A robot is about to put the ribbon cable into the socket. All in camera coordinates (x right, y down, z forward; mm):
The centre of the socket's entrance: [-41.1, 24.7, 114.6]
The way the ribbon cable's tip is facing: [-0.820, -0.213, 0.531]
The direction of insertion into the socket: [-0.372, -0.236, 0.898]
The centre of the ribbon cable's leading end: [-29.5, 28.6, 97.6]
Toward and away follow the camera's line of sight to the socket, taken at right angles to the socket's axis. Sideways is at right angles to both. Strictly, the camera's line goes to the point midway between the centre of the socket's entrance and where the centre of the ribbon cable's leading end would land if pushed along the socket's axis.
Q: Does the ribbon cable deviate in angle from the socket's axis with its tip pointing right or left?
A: Left
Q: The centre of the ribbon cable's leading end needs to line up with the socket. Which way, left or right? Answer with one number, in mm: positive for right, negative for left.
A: -4.3
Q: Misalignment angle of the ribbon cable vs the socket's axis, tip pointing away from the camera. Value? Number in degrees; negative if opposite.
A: -7
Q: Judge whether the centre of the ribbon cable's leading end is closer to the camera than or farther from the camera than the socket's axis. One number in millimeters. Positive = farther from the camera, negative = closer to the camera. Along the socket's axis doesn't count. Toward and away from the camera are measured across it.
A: -0.3
